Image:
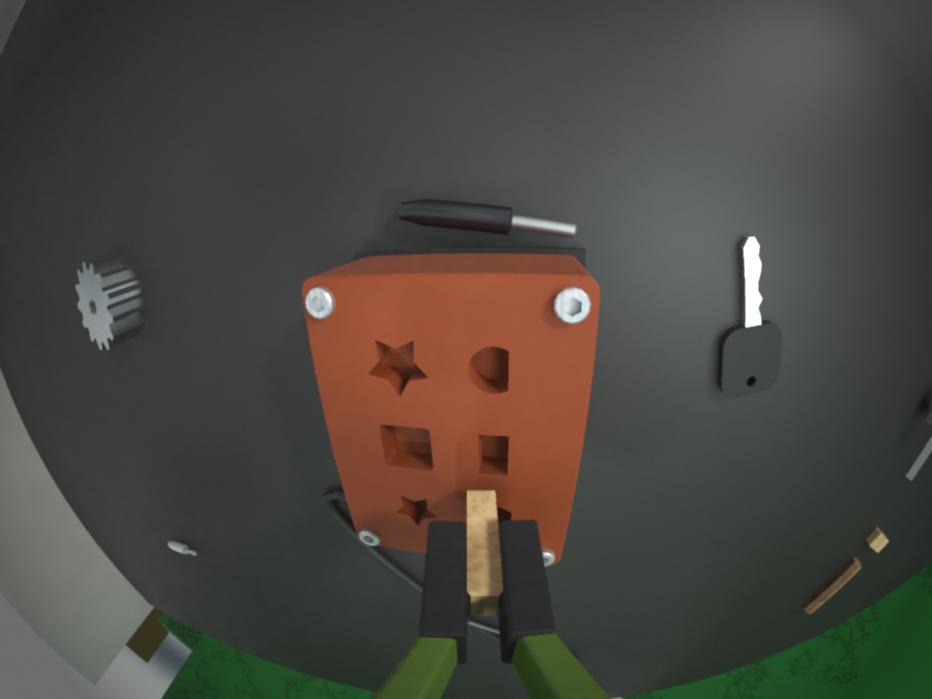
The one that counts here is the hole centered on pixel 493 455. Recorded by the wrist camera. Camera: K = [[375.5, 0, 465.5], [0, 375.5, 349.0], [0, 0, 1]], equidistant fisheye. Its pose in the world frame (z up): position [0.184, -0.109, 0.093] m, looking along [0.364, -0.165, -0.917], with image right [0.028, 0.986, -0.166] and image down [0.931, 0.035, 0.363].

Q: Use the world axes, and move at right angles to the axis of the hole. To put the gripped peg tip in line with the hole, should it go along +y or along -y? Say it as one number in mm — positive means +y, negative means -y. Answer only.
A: 2.9
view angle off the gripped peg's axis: 48°
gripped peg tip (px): (480, 503)
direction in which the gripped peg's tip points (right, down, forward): [0.00, -0.42, 0.91]

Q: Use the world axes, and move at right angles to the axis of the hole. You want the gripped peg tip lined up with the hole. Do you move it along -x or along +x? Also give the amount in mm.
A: -x, 14.5 mm
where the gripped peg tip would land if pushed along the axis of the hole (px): (481, 499)

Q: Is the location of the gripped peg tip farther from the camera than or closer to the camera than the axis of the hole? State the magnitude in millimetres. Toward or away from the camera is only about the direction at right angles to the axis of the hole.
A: farther, 14.8 mm

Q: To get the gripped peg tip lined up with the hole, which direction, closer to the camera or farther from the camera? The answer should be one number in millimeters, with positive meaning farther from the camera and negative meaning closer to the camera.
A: -14.8

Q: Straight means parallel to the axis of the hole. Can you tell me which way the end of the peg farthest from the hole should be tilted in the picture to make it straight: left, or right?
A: Left

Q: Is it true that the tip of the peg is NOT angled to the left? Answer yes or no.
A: no
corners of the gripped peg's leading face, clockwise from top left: (469, 490), (491, 490), (490, 515), (469, 516)

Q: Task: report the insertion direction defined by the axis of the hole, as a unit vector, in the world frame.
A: [0.00, 0.00, -1.00]

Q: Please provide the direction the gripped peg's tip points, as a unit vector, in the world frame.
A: [-0.06, -0.16, -0.98]
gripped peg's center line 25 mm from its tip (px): (483, 589)
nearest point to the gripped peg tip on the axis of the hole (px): (492, 460)

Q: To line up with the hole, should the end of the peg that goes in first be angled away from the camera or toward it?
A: away

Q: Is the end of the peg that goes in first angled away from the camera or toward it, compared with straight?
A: toward

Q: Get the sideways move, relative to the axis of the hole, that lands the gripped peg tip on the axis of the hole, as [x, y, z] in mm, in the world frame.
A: [-14.5, 2.9, 0.0]
